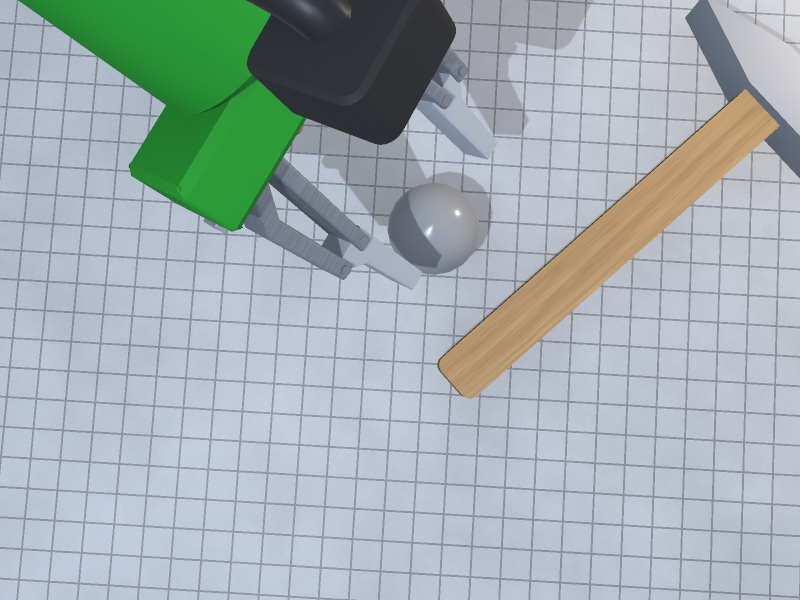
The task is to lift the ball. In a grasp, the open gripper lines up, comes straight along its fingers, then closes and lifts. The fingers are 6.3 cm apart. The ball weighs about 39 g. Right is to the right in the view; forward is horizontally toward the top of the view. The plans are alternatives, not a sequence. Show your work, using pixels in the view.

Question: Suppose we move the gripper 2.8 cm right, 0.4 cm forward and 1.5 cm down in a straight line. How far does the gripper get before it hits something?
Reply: Path of the gripper's tip: [443, 211] to [497, 209]
Height above the table: 7.1 cm to 5.5 cm
Nothing is in the way.
Answer: All the way

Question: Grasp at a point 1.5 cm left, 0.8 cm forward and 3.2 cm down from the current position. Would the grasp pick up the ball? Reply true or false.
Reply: Open fingertips: [381, 259] and [441, 157]
Their height above the table: 3.8 cm
Way in: clear.
The fingers overlap it by 0.5 cm from their tips.
They meet a corner or a slope.
That's too steep for friction to hold.
Answer: false
